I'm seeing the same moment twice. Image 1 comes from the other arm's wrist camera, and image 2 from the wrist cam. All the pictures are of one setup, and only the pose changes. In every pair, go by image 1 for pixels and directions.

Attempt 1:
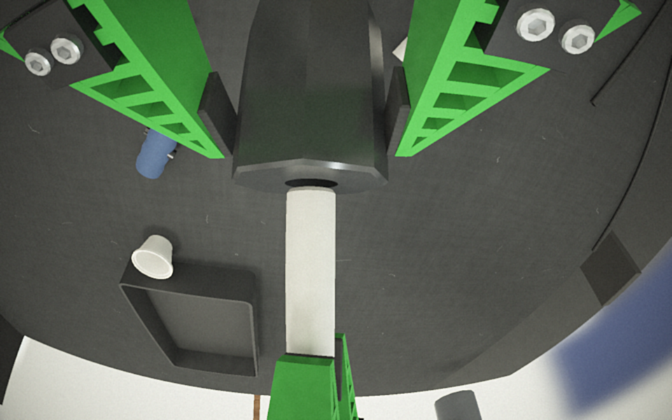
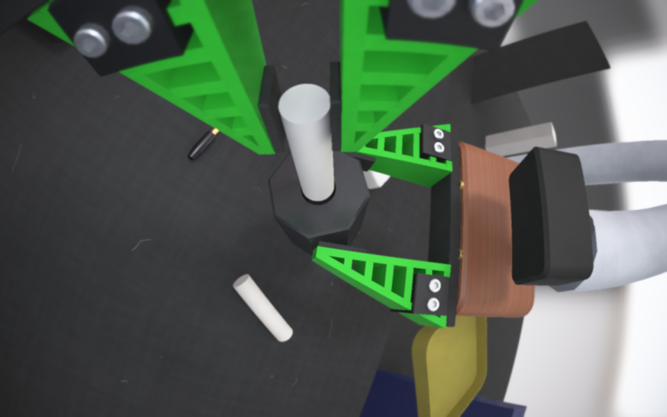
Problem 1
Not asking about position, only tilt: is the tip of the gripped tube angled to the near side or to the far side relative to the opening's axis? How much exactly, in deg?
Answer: 0°
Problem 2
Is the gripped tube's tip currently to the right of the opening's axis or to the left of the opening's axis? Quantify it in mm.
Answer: 0.0 mm

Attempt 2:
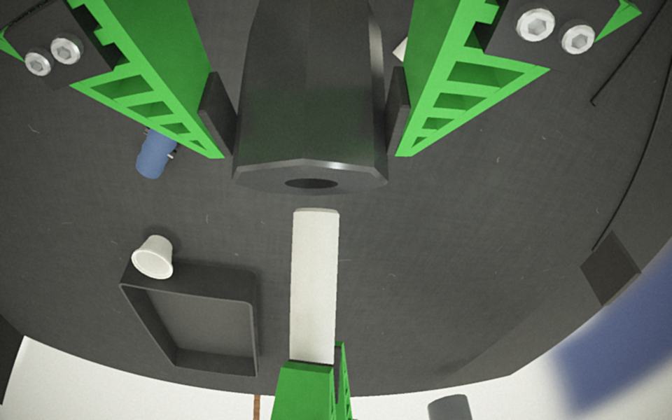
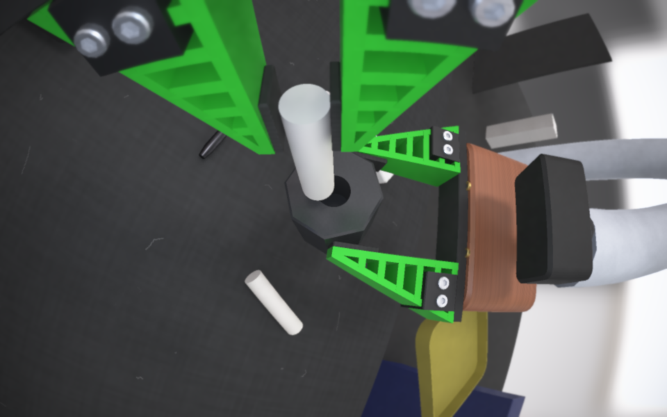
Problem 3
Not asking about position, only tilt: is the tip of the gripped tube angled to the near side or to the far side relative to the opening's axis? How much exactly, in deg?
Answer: 0°
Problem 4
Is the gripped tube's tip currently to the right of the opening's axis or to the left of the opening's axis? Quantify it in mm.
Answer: 1.5 mm right

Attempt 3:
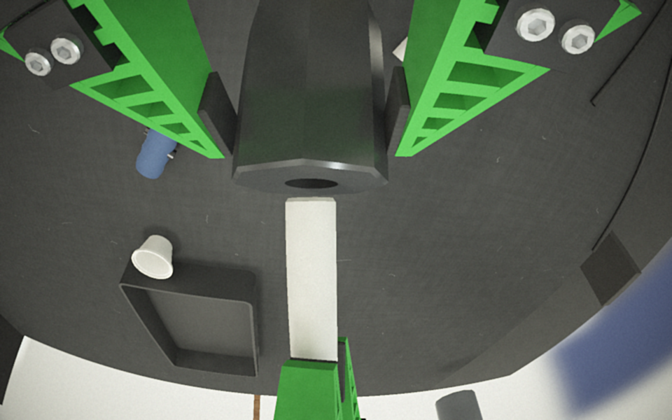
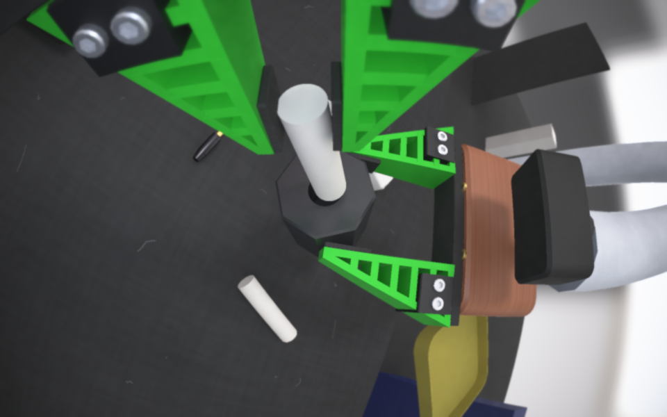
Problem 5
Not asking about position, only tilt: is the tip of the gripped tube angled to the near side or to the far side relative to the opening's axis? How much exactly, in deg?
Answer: 6° to the near side
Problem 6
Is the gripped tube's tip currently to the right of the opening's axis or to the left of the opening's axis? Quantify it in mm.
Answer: 0.2 mm left

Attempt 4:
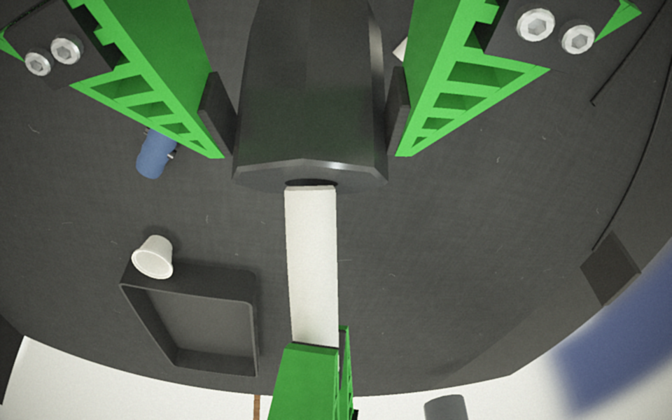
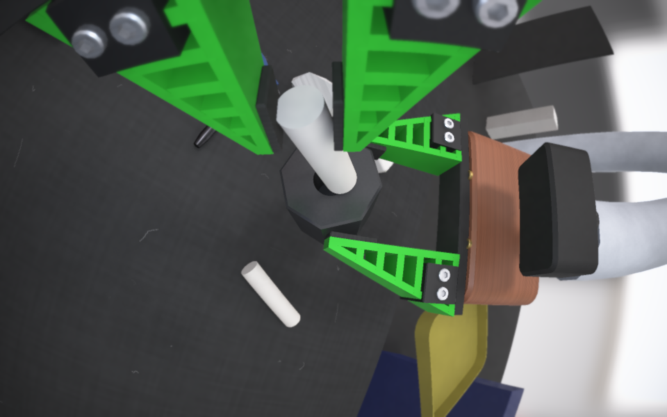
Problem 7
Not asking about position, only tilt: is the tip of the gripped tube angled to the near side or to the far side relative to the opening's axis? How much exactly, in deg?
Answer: 11° to the near side
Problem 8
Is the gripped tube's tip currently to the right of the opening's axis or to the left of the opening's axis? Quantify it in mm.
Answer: 0.4 mm left

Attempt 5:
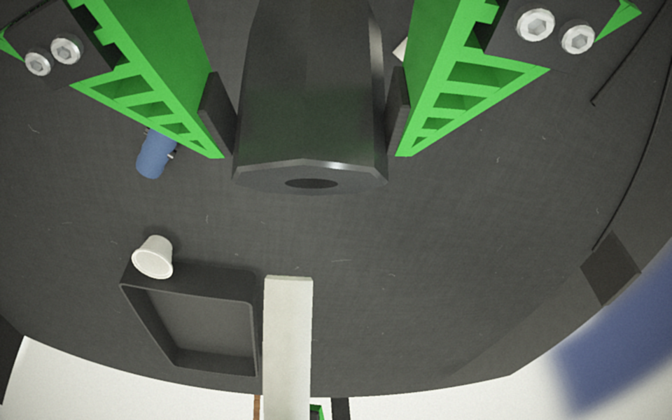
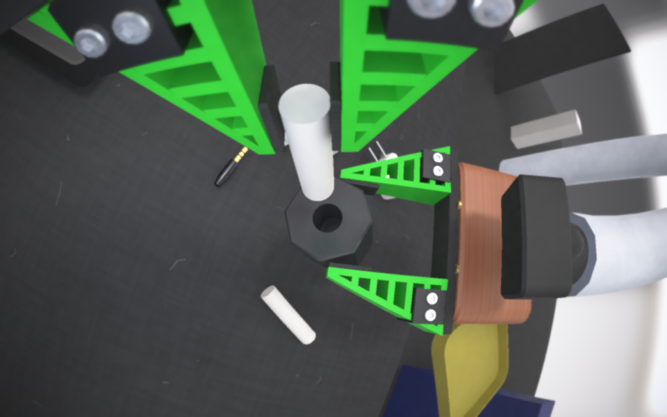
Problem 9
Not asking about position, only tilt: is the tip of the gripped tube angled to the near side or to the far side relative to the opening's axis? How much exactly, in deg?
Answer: 6° to the far side
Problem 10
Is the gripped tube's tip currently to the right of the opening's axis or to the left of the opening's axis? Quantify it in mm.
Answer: 5.5 mm left
